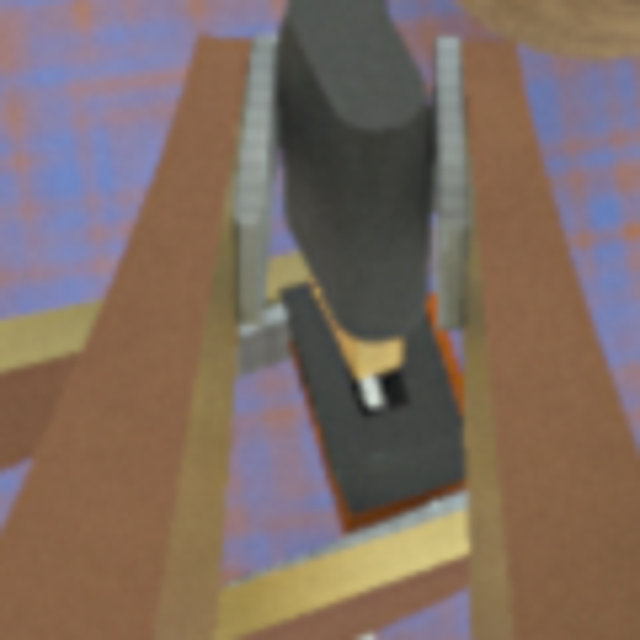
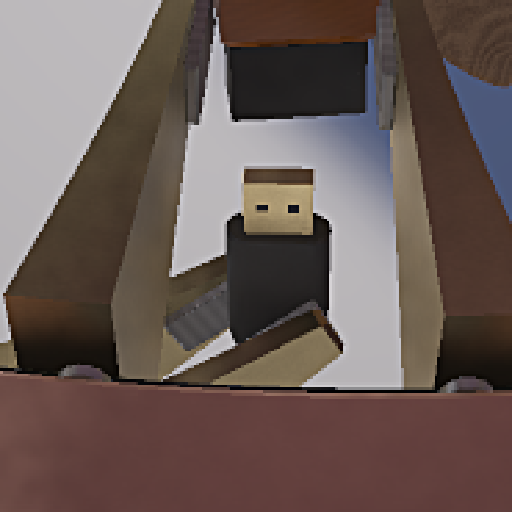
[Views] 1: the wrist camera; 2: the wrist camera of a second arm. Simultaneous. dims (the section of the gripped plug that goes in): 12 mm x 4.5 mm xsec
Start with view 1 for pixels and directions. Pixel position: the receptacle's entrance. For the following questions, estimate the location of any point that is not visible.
(370, 357)
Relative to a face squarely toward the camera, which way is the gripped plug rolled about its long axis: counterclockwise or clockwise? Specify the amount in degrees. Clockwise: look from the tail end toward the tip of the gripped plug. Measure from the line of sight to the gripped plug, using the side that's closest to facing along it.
Counterclockwise, 23°
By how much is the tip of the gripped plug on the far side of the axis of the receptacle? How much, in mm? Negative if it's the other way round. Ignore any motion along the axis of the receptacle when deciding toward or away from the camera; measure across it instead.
-2.7
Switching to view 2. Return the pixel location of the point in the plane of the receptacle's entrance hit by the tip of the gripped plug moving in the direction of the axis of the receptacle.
(277, 100)
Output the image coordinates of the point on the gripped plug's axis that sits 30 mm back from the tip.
(278, 296)
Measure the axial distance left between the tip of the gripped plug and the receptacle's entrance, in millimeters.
14.4 mm
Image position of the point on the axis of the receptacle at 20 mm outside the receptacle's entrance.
(293, 201)
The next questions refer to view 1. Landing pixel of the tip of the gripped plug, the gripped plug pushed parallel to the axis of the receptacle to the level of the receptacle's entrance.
(377, 380)
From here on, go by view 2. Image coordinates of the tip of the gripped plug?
(278, 175)
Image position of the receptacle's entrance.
(293, 99)
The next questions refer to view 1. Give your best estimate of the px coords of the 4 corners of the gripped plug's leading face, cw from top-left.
(308, 278), (352, 262), (403, 364), (358, 381)
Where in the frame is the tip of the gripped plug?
(355, 321)
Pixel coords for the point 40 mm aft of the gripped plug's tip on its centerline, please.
(355, 82)
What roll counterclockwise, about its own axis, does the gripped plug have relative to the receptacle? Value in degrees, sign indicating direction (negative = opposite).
8
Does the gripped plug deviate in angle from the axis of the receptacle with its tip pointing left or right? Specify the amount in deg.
Left, 9°
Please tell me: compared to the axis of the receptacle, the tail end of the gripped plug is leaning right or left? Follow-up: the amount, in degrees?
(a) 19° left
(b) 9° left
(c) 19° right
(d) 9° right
d
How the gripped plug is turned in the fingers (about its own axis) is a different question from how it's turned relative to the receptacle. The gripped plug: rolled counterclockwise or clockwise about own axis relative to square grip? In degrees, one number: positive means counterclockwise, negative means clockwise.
24
